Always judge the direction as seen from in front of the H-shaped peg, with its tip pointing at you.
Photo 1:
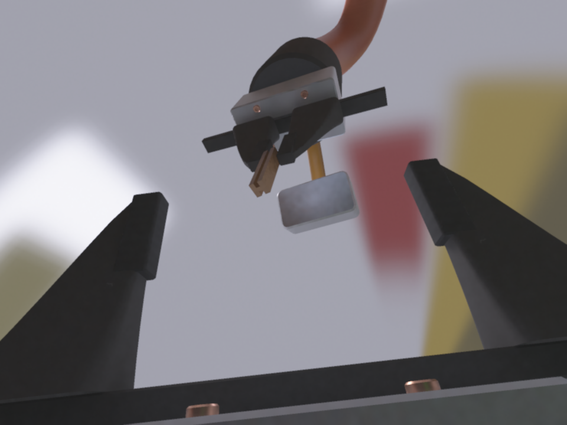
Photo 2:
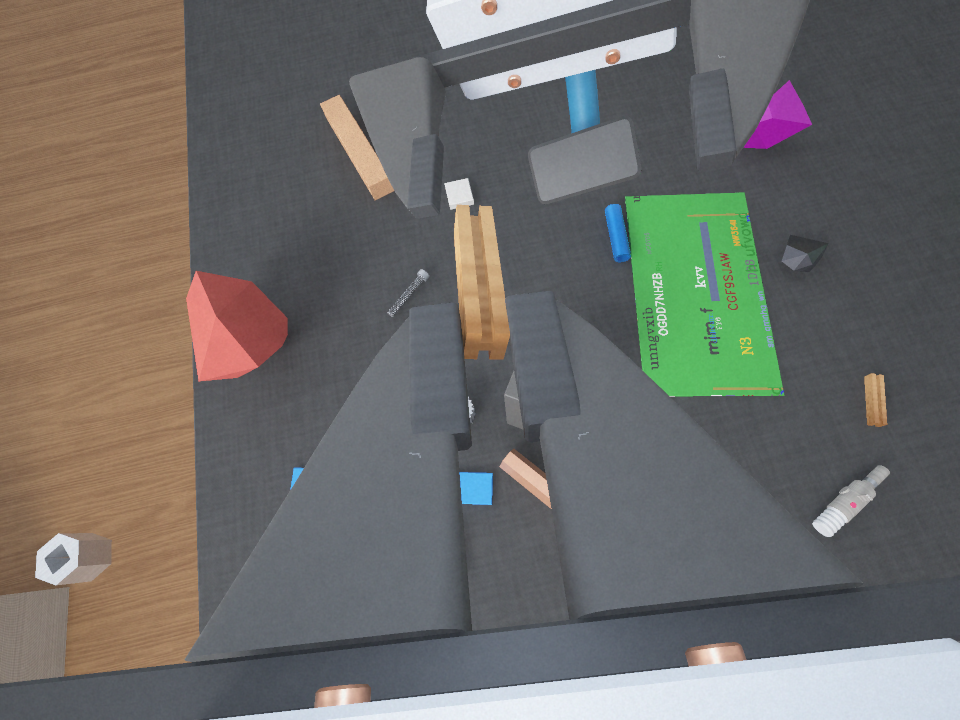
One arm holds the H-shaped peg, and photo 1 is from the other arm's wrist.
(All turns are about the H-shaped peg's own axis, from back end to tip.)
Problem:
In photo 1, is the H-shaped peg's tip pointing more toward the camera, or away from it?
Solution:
Toward
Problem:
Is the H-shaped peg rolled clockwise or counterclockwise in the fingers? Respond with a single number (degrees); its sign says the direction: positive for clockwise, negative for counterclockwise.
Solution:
-11
